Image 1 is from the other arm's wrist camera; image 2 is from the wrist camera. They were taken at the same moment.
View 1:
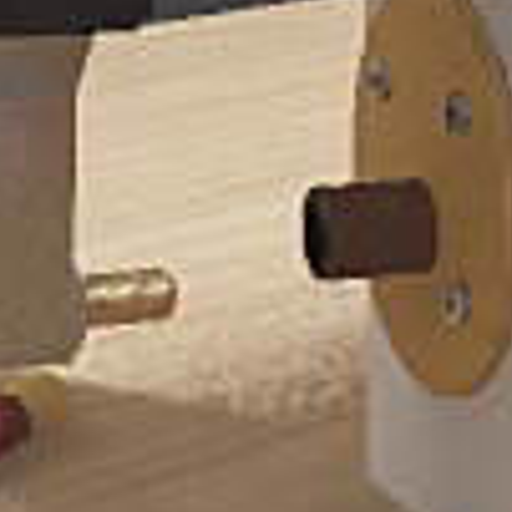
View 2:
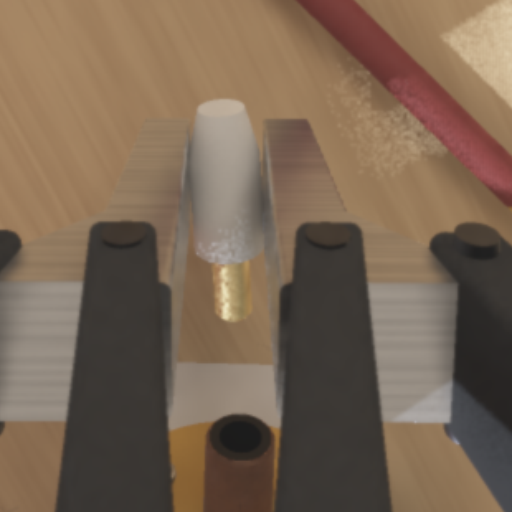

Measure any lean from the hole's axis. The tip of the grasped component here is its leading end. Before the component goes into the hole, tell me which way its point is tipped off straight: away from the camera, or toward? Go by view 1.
Away
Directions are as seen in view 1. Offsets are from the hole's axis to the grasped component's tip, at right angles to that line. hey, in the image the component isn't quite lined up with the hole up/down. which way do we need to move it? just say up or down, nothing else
up
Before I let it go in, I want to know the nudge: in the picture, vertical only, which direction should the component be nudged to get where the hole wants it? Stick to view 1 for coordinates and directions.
Up
